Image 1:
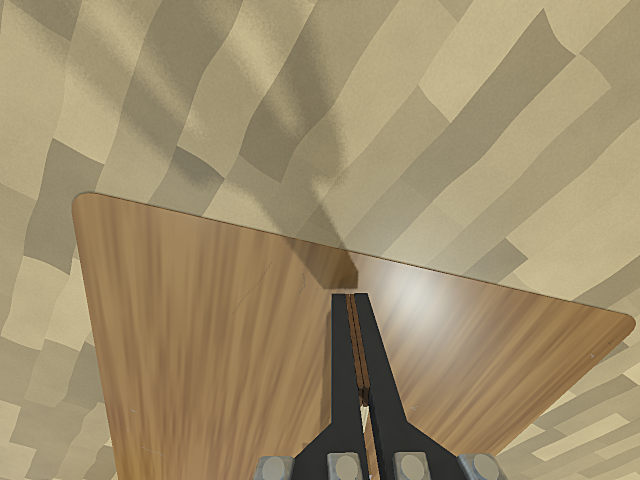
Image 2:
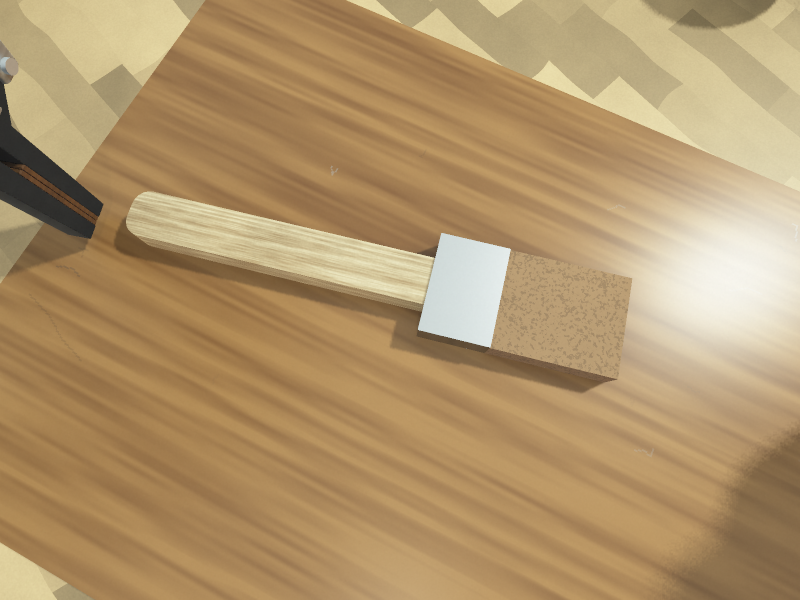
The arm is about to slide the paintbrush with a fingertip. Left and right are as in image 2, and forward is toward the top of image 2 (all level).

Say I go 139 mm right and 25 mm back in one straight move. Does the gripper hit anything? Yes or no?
Yes
